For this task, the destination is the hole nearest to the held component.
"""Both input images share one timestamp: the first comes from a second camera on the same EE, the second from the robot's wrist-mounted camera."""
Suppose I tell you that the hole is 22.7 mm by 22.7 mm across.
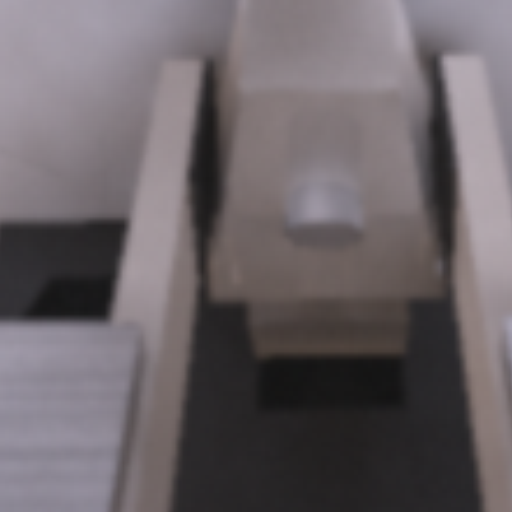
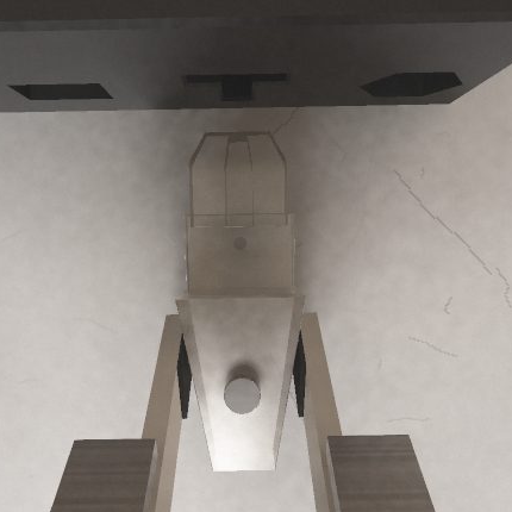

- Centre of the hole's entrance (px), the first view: (330, 334)
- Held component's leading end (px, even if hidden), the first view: (329, 297)
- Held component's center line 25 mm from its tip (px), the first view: (327, 239)
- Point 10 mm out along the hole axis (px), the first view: (329, 315)
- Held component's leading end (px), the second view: (237, 137)
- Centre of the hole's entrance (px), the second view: (236, 88)
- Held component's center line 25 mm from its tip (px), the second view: (239, 239)
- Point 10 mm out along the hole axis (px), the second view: (237, 131)
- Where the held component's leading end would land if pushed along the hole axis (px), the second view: (236, 91)
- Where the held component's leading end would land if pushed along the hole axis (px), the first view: (330, 318)
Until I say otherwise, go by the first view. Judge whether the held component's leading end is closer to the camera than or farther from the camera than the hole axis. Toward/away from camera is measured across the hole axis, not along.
Farther
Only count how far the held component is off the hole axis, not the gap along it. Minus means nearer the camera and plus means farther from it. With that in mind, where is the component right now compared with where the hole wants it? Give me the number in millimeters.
+2.8 mm
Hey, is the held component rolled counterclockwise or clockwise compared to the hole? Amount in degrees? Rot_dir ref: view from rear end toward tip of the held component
0°
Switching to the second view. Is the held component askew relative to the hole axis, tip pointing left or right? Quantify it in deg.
0°
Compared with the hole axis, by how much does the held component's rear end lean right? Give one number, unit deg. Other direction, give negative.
0
